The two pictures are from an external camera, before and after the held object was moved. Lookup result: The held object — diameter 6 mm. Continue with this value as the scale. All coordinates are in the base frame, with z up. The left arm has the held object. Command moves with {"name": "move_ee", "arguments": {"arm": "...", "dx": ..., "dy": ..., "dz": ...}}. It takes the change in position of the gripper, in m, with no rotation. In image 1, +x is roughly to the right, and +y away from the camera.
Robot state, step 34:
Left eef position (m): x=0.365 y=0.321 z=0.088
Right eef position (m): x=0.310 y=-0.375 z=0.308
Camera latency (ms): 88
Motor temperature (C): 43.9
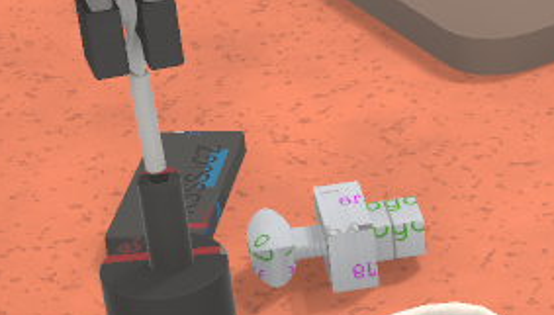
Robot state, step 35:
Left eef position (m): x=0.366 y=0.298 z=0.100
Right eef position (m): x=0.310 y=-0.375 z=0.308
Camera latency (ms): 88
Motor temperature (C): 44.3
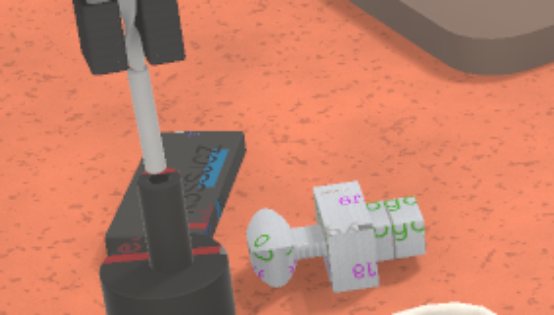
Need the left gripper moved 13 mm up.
{"name": "move_ee", "arguments": {"arm": "left", "dx": 0.000, "dy": 0.000, "dz": 0.013}}
